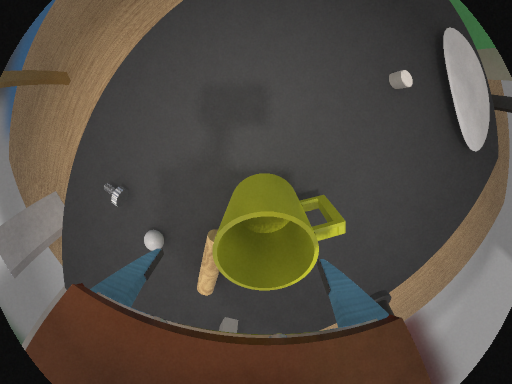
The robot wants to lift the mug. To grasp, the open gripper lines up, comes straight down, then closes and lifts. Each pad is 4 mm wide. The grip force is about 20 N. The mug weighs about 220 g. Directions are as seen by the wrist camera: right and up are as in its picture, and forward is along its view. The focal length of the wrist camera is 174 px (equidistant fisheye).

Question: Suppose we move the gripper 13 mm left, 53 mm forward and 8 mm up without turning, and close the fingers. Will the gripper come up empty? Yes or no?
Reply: No

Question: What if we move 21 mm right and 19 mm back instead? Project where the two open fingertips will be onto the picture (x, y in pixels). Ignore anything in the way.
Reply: [182, 268] and [367, 269]

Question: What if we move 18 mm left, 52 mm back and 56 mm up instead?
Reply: [69, 138] and [327, 119]

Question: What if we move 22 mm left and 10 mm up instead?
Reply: [133, 231] and [278, 246]

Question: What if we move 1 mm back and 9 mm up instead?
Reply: [161, 237] and [319, 247]
